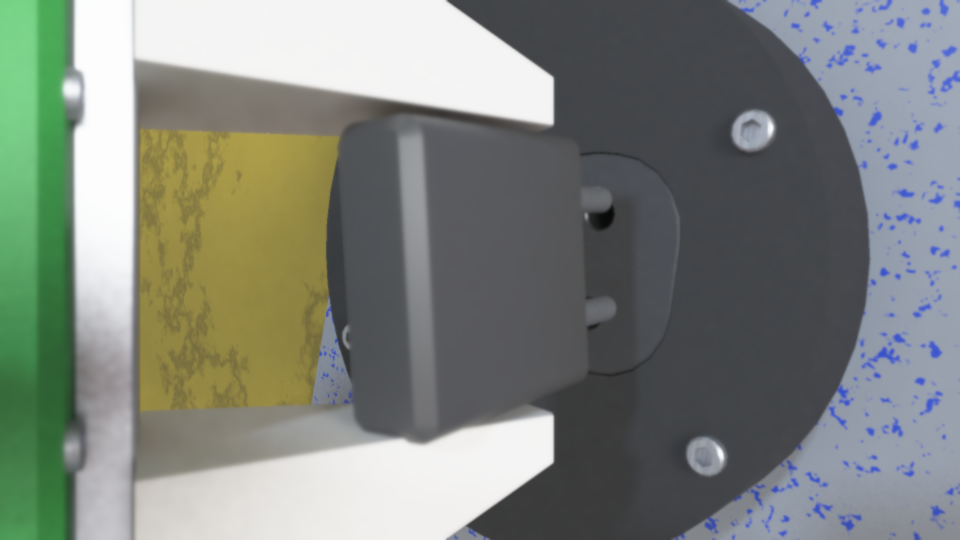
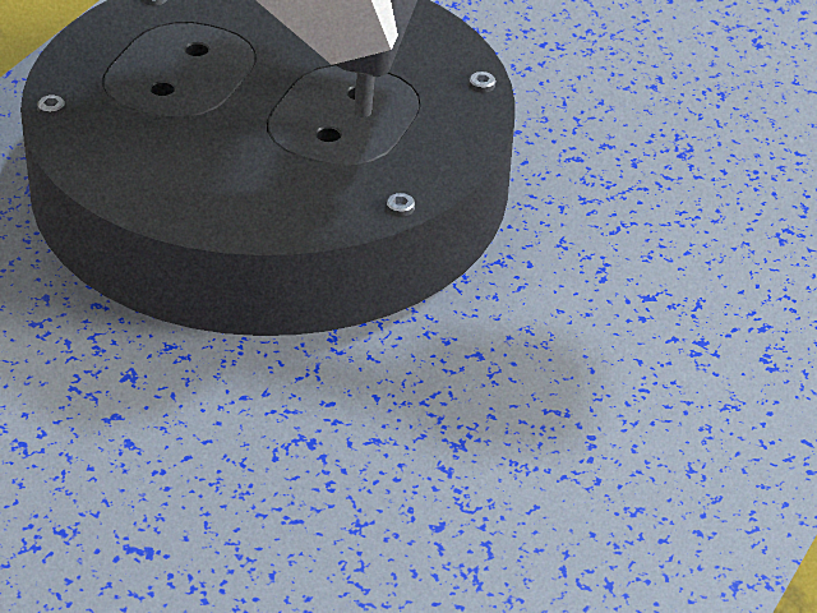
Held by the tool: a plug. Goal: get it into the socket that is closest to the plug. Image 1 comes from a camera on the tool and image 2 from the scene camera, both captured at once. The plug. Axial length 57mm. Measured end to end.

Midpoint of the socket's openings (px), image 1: [593, 264]
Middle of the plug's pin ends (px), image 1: [604, 253]
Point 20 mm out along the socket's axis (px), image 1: [530, 267]
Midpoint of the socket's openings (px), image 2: [344, 113]
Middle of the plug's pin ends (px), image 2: [371, 89]
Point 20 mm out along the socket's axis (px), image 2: [345, 45]
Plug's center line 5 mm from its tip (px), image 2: [373, 73]
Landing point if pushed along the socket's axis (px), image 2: [371, 112]
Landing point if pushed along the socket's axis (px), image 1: [623, 253]

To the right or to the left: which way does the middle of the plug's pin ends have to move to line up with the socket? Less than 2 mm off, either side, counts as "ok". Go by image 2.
Left

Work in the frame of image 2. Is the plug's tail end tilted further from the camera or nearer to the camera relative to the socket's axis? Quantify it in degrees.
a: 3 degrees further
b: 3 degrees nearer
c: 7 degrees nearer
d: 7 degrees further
b

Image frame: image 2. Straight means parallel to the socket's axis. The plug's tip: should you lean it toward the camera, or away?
toward

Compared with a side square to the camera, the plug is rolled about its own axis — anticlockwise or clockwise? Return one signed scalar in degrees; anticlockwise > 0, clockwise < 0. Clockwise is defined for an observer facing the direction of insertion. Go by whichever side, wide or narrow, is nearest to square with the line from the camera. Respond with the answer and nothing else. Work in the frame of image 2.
-11

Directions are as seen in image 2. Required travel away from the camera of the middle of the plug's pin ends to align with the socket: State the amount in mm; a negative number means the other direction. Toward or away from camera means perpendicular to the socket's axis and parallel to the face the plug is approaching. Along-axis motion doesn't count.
0

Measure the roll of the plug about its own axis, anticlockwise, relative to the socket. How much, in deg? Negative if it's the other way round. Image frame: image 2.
9

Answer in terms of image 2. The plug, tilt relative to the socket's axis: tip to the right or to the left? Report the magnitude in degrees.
Left, 3 degrees

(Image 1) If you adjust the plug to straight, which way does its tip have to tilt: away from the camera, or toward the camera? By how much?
Toward the camera, 3 degrees

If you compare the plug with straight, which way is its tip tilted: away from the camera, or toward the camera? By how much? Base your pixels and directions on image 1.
Away from the camera, 3 degrees

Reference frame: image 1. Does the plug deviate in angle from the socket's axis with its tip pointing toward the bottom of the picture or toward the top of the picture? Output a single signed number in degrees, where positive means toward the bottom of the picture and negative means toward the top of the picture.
-2

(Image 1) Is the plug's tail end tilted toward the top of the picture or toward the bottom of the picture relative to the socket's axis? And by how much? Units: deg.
Down, 2 degrees
